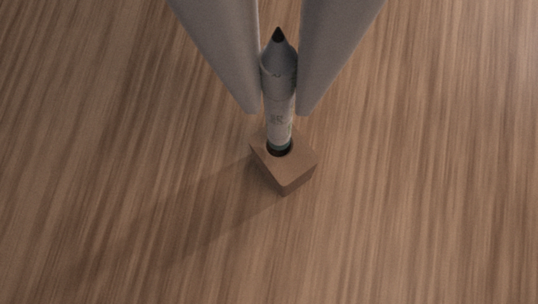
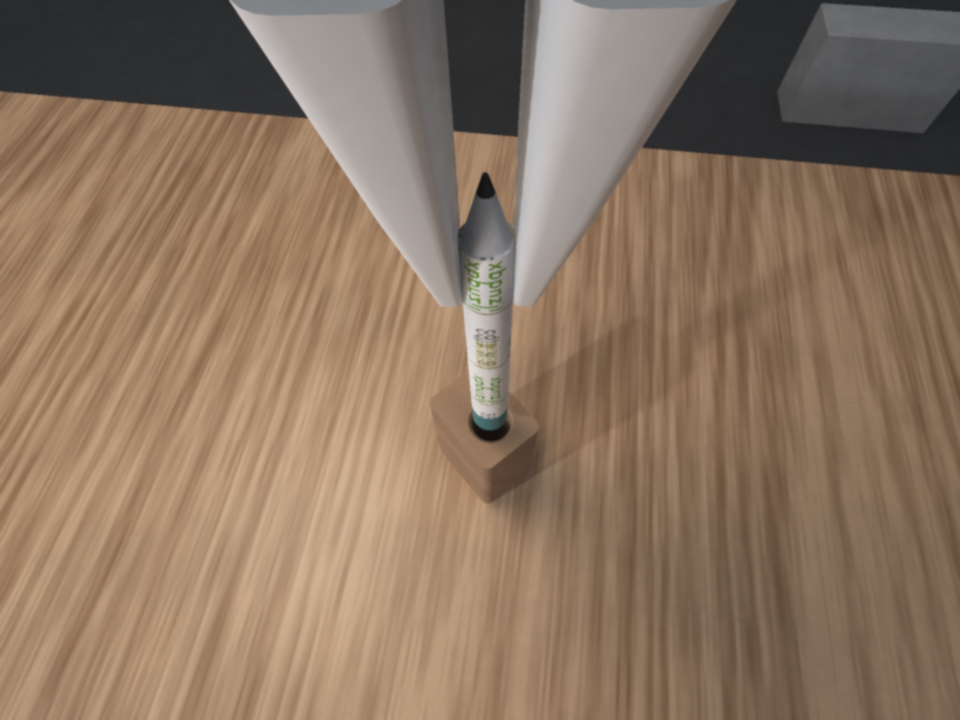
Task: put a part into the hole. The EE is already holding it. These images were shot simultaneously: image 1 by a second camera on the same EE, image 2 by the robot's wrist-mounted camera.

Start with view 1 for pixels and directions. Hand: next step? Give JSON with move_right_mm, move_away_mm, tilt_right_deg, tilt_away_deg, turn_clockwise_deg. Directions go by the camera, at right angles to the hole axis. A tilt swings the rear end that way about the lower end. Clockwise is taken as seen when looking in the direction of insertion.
{"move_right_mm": -0.4, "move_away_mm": -0.5, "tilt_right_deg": 0, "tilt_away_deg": 0, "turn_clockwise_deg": 0}
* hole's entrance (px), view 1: (278, 144)
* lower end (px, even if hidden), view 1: (279, 139)
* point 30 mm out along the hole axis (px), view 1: (277, 130)
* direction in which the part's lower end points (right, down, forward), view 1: [0.02, 0.24, 0.97]
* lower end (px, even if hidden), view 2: (490, 414)
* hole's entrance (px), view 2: (491, 421)
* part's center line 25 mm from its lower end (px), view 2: (489, 387)
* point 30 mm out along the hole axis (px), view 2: (491, 390)
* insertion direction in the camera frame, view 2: [0.02, 0.47, 0.88]
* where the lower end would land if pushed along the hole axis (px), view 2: (490, 422)
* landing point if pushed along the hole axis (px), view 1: (279, 143)

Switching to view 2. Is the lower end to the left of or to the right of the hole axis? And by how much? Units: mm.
0 mm

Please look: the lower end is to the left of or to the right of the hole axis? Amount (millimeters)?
0 mm
